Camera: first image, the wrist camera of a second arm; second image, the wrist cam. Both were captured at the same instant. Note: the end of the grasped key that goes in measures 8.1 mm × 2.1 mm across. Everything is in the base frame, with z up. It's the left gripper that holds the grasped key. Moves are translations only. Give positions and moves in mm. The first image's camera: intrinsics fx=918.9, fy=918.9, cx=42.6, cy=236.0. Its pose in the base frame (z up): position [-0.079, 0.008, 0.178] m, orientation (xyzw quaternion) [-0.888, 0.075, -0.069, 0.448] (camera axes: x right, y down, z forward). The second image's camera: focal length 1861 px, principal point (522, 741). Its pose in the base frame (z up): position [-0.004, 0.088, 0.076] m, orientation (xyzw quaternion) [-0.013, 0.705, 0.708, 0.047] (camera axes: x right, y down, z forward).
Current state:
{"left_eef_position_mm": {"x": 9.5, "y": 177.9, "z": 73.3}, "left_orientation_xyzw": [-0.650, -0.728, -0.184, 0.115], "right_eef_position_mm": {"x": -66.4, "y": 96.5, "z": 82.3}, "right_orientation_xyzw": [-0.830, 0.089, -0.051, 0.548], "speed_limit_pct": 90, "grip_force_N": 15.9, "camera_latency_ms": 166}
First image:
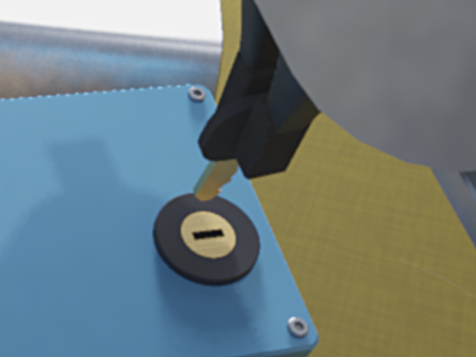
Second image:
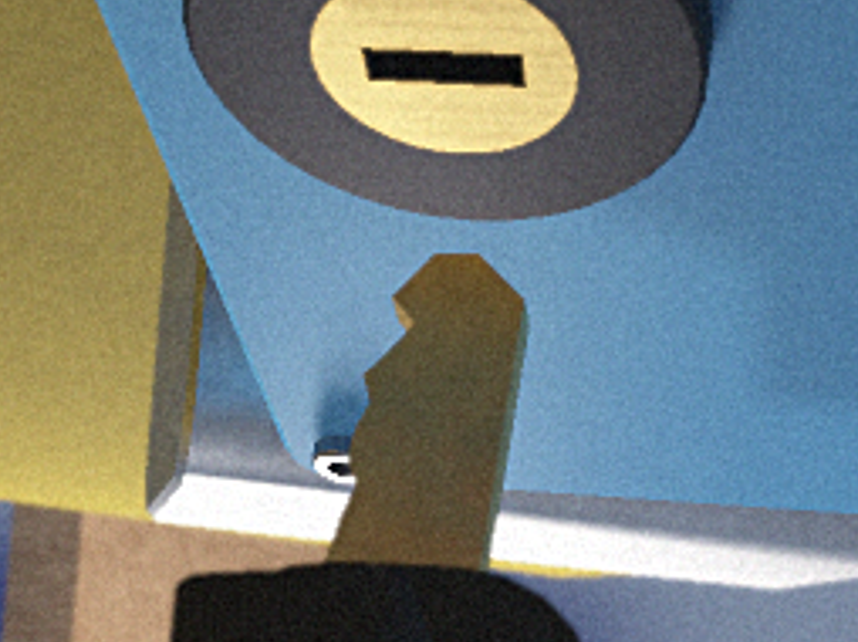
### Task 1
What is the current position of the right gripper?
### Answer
{"x": -66.4, "y": 96.5, "z": 82.3}
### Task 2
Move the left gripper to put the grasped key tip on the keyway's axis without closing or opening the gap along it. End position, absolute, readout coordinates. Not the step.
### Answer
{"x": 11.1, "y": 172.0, "z": 71.2}
